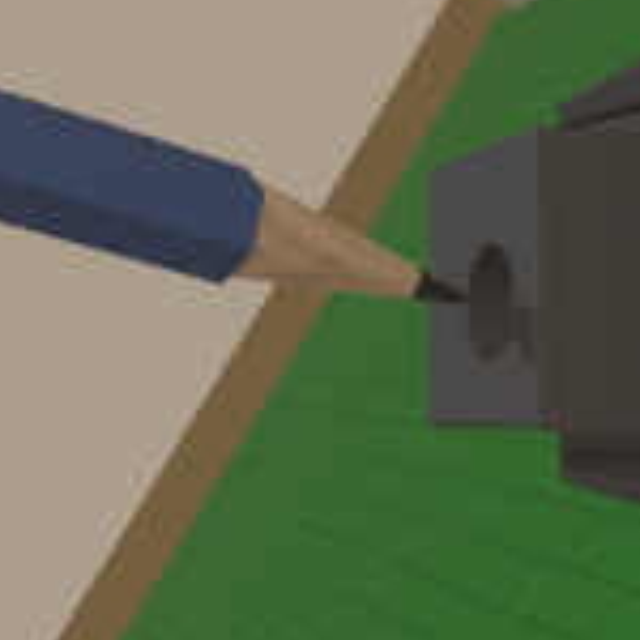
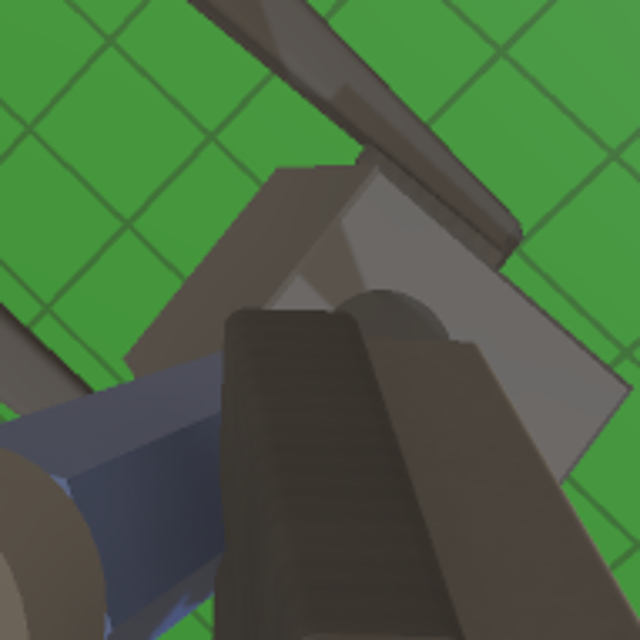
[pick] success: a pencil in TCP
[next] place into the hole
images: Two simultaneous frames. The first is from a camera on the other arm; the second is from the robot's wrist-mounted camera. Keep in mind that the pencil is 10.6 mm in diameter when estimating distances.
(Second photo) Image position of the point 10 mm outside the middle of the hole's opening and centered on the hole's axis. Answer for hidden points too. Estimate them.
(407, 375)
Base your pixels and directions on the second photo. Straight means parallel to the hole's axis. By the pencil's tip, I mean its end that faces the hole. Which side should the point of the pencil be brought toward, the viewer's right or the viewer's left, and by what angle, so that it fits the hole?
The viewer's left, 19°
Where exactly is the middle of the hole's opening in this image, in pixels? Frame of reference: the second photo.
(385, 364)
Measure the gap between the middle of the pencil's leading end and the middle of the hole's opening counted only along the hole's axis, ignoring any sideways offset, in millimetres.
3
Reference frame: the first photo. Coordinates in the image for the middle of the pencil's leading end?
(462, 299)
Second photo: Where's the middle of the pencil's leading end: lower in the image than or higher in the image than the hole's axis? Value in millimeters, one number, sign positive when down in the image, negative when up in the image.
0
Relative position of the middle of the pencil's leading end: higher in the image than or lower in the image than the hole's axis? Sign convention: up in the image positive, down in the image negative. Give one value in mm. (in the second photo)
0
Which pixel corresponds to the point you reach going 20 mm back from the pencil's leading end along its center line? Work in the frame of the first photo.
(284, 241)
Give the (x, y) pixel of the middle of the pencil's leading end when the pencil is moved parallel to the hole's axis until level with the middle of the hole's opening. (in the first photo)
(489, 299)
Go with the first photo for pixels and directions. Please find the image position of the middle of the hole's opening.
(489, 303)
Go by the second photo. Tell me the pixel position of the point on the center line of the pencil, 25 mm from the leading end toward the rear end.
(332, 401)
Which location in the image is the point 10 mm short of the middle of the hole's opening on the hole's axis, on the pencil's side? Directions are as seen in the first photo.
(391, 300)
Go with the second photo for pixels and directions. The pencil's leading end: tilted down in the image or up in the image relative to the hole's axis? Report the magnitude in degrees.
0 deg
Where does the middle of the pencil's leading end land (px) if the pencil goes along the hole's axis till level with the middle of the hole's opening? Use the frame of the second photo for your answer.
(383, 367)
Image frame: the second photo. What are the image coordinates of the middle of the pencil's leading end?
(389, 370)
